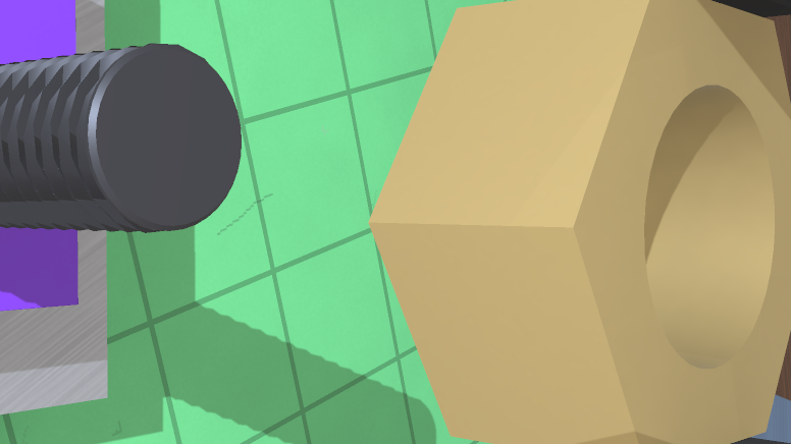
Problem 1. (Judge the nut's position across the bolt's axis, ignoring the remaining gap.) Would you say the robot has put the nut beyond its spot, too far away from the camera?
Yes
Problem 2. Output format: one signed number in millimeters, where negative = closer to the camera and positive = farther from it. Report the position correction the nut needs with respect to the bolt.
-3
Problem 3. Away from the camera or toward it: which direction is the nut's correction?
Toward the camera.
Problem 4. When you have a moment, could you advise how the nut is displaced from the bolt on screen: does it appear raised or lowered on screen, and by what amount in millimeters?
Lowered, 8 mm
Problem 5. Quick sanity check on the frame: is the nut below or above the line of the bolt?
Below
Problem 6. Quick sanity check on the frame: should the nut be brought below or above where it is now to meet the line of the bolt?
Above
